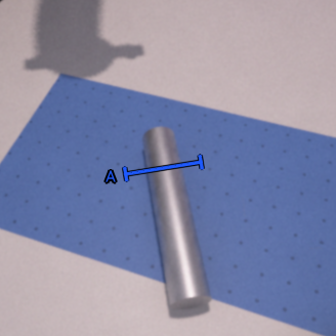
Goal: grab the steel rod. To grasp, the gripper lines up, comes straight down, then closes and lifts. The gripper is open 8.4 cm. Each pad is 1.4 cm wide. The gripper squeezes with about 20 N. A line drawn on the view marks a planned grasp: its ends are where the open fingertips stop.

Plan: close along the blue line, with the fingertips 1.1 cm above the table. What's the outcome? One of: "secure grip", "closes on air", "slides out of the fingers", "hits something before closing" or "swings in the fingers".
swings in the fingers
